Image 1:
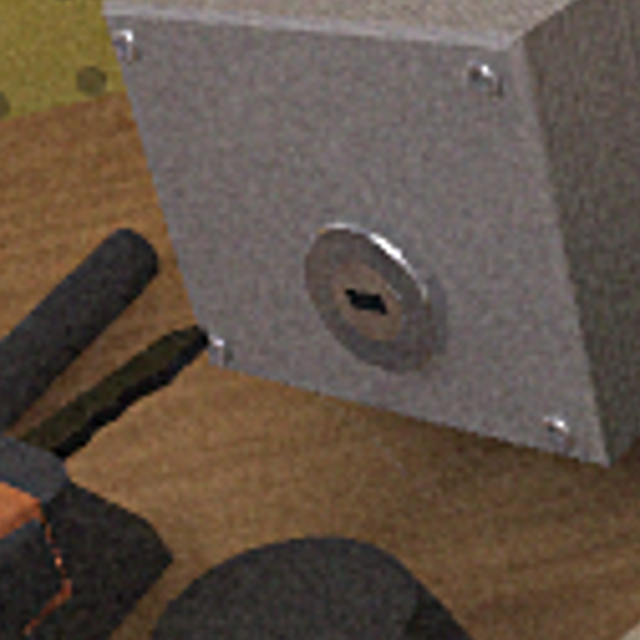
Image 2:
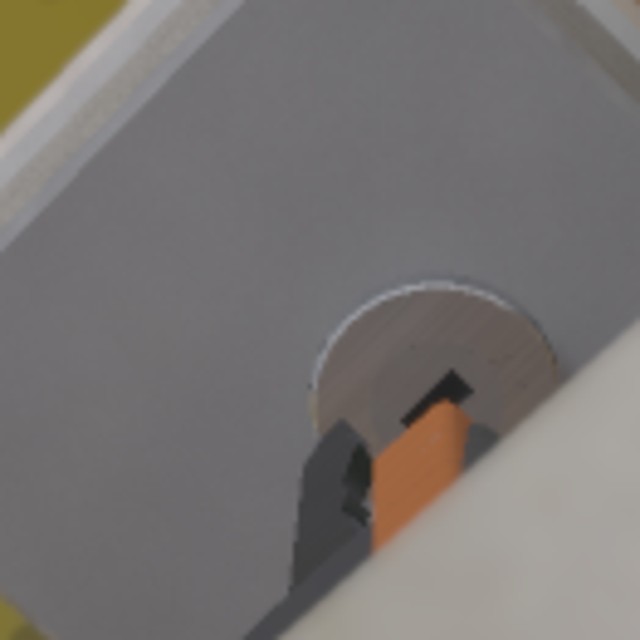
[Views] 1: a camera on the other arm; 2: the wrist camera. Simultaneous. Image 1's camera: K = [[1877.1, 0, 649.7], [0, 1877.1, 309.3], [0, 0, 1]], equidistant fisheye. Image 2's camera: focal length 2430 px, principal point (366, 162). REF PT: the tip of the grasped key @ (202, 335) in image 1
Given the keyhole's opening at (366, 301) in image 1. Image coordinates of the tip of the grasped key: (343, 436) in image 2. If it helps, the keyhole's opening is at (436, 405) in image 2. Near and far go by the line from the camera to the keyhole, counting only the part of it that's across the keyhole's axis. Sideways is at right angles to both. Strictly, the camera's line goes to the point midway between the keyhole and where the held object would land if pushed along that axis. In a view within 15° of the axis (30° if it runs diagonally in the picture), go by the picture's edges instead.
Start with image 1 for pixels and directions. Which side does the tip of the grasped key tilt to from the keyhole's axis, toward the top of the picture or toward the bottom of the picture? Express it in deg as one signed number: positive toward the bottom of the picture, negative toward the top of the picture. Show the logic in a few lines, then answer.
Tip at (202, 335)
30 mm back along its center line: (24, 463)
If it were straight, that would be at (26, 465)
The difference has a component of 2.5 px toward the top of the picture
At about 8.74 px/mm, that's 2.5 / 8.74 = 0.3 mm
Its rear end leans asin(0.3 / 30) = 1° that way, so its tip points toward the bottom of the picture
So: 1
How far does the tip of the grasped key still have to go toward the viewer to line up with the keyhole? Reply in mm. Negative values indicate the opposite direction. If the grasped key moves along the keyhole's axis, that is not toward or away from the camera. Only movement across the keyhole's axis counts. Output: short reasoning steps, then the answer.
Image 1: tip at (202, 335), keyhole at (366, 301)
Image 2: tip at (343, 436), keyhole at (436, 405)
Let g be the gap along the axis, d the offset away from image 1's camera, and s the offset downward in image 1
s ≈ -9.3 mm
In image 1 it looks 18.6 mm out along the axis: 0.8 g + 0.6 d + 0.01 s = 18.6
In image 2 it looks 2.0 mm out along the axis: 0.34 g + 0.91 d + 0.23 s = 2.0
Solving: g = 27.7 mm, d = -5.8 mm
So: -5.8
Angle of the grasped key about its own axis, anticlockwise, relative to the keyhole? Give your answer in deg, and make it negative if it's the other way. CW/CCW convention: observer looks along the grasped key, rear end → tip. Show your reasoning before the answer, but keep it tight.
Across its tip, its midline runs from (200, 326) to (204, 343)
Matched to the keyhole, that would run from (200, 326) to (205, 343)
So it's rolled about 2° clockwise
So: -2
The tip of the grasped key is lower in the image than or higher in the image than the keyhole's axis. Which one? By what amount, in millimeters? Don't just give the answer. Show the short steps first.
Tip at (202, 335), keyhole at (366, 301)
Gap along the axis ≈ 28.0 mm
Pushed straight in, it lands at (347, 229)
Its miss has a component of 69.5 px toward the top of the picture
Scale that way ≈ 7.49 px/mm
Offset = 69.5 / 7.49 = 9.3 mm
So: Higher, 9.3 mm
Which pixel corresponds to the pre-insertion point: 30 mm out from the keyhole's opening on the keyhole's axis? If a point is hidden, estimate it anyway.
(216, 418)
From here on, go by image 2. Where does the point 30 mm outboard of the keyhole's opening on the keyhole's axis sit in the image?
(444, 537)
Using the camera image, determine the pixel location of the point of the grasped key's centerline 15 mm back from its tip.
(338, 509)
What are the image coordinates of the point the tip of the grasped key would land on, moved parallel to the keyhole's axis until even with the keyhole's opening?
(349, 324)
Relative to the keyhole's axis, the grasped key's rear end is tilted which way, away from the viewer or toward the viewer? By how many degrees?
0°
